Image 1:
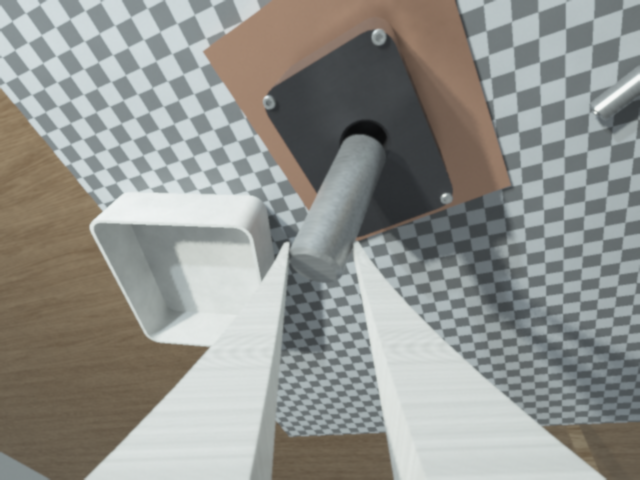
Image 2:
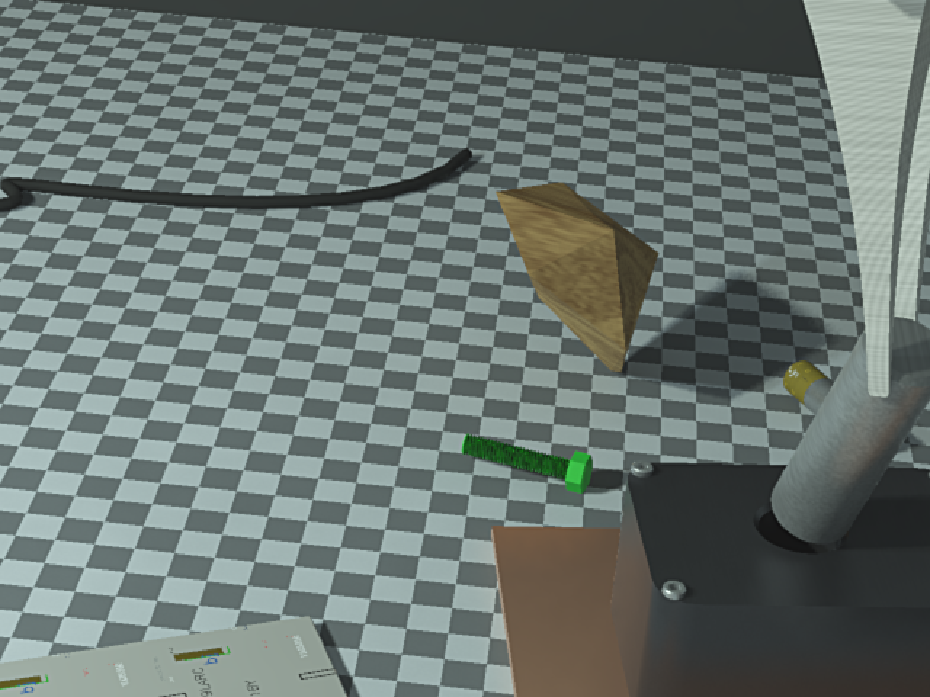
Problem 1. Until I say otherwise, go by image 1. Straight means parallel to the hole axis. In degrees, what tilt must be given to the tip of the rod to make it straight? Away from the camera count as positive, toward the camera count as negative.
+17°
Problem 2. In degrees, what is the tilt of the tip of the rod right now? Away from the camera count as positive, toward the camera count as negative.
-17°
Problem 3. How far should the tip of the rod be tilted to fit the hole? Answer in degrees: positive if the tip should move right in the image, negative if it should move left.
-13°
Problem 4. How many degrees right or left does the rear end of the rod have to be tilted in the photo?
13° right.
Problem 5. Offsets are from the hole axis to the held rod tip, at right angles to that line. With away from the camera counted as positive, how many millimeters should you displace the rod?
-1.7 mm
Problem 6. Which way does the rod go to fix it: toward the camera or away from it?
Toward the camera, 1.7 mm.
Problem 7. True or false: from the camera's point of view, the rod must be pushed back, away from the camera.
False
